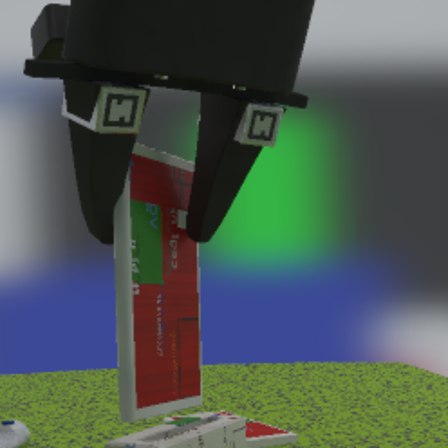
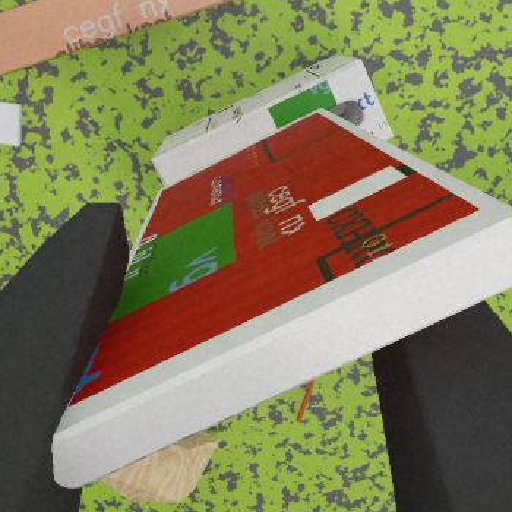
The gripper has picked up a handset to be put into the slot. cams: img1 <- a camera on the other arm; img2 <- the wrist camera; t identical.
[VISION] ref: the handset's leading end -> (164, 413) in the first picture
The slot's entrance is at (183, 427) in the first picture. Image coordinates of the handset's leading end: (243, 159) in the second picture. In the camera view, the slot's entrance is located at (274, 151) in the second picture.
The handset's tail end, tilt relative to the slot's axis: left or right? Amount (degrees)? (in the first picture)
Right, 1 deg
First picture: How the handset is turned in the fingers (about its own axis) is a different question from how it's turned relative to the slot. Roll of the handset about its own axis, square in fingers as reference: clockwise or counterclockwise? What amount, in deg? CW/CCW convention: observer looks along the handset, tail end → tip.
Counterclockwise, 28 deg
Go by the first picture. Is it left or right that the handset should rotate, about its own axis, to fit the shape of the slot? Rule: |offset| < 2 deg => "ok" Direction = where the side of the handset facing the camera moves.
ok
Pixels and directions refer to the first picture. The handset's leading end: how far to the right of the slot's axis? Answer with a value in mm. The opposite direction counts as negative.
-8
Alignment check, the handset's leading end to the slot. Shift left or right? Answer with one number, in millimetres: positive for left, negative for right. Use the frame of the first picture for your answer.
-8
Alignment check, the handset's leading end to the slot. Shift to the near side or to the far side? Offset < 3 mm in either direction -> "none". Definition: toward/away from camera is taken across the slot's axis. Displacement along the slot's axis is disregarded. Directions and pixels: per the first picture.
Far side
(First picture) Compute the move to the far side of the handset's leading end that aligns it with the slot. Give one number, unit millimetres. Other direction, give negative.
6
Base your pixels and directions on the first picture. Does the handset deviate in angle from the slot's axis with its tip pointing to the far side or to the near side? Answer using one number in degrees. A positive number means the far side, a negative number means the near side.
-2
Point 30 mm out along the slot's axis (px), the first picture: (180, 358)
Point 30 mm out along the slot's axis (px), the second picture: (282, 173)
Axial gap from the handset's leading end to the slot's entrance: 8 mm
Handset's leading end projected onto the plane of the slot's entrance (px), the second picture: (243, 154)
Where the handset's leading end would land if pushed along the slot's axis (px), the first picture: (164, 430)
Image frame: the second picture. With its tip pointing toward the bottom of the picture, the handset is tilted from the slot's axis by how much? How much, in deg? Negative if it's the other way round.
1
